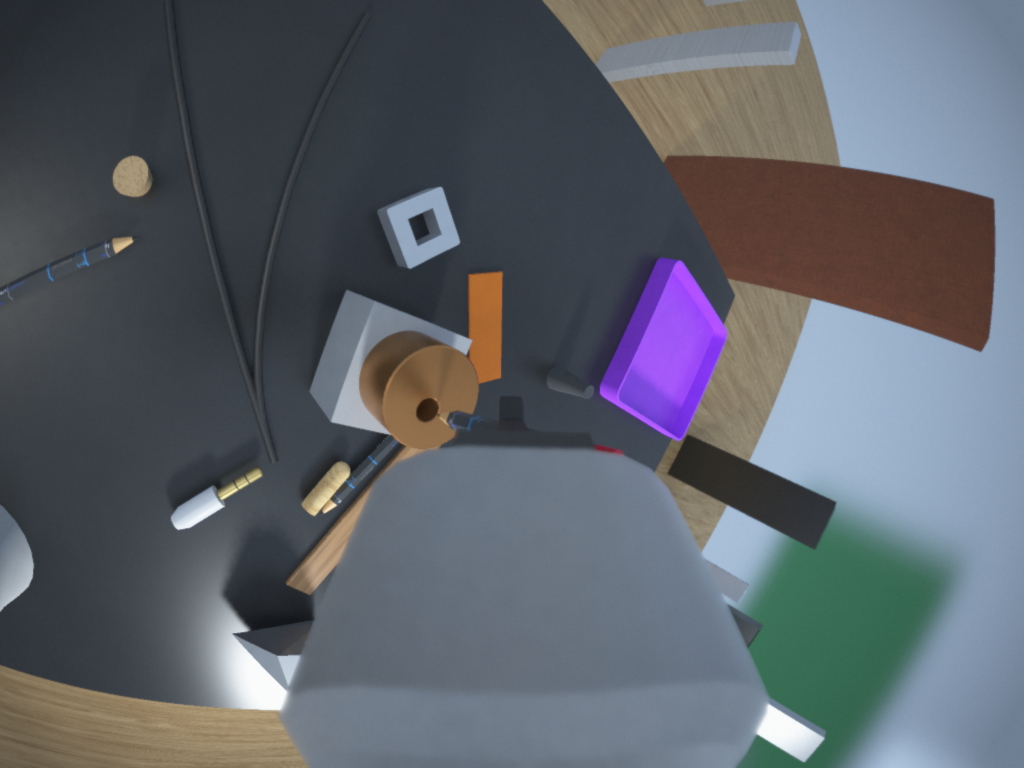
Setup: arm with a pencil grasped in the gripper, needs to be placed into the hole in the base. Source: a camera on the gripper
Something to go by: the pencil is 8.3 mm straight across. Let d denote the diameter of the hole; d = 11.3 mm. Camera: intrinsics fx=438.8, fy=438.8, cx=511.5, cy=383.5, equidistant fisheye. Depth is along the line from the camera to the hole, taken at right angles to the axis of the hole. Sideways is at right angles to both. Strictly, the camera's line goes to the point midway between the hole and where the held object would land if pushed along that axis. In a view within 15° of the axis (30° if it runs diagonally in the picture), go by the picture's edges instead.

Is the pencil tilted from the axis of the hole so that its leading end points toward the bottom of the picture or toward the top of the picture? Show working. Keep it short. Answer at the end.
Leading end at [437, 415]
30 mm back along its center line: [478, 426]
If it were straight, that would be at [475, 442]
The difference has a component of 14.8 px toward the top of the picture
At about 2.55 px/mm, that's 14.8 / 2.55 = 5.8 mm
Its back end leans asin(5.8 / 30) = 11° that way, so its leading end points toward the bottom of the picture
Answer: down
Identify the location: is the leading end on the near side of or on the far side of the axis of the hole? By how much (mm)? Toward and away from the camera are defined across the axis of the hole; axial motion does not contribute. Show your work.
Leading end at [437, 415], hole at [428, 410]
Gap along the axis ≈ 1.9 mm
Pushed straight in, it lands at [435, 413]
Its miss has a component of 7.9 px to the far side
Scale that way ≈ 1.81 px/mm
Offset = 7.9 / 1.81 = 4.4 mm
Answer: 4.4 mm to the far side
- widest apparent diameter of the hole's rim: 26 px
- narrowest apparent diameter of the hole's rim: 21 px
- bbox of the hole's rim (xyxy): [416, 398, 439, 422]
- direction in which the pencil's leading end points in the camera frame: [-0.66, -0.10, 0.74]
